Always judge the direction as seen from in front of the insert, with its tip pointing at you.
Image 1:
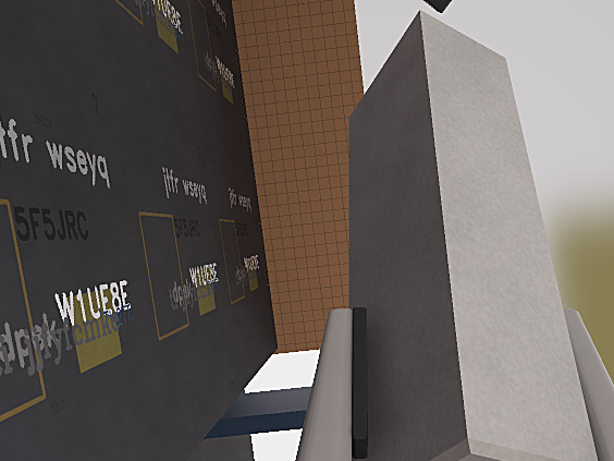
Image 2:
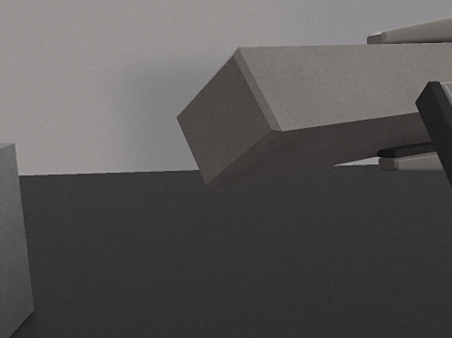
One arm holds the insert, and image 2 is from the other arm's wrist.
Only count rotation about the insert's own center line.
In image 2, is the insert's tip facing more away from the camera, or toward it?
toward
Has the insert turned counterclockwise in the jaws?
yes
